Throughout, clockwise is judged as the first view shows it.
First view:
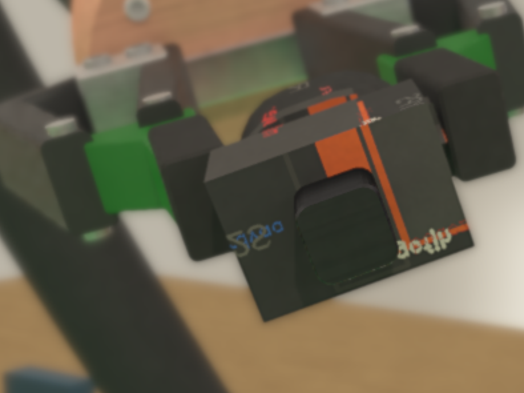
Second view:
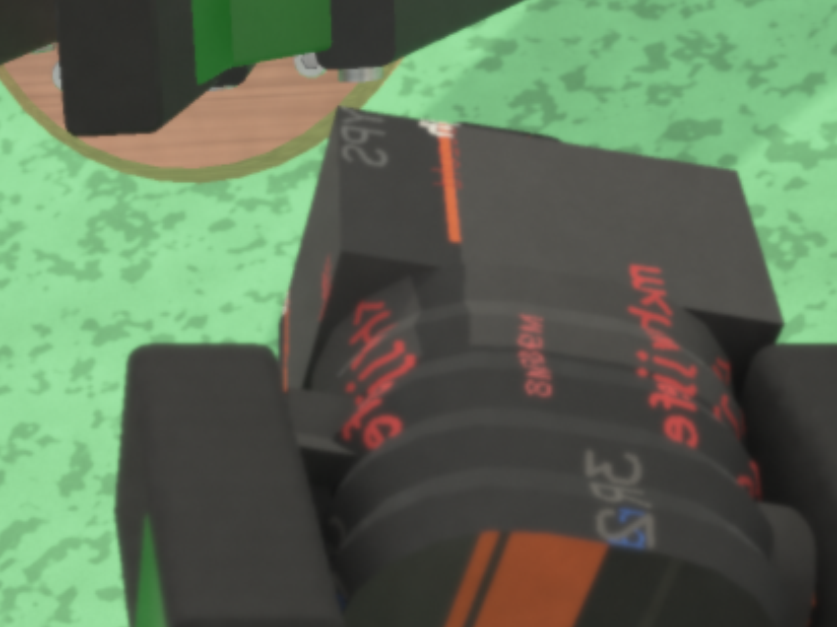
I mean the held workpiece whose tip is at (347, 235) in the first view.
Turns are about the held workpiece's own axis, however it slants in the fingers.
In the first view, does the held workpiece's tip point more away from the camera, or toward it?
Toward
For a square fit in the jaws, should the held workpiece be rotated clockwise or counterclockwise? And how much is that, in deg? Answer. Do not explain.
6 degrees clockwise
